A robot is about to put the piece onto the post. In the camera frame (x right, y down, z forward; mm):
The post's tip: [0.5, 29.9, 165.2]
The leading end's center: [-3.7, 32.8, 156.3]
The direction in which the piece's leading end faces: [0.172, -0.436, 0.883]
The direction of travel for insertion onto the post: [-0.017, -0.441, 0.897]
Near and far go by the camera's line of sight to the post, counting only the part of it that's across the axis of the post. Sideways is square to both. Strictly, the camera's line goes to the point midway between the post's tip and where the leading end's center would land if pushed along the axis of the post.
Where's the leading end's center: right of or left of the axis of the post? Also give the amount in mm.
Left, 4.3 mm

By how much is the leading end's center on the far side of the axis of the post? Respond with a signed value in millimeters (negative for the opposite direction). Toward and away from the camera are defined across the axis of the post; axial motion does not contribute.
-1.3

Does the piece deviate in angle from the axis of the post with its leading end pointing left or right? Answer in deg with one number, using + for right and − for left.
+11
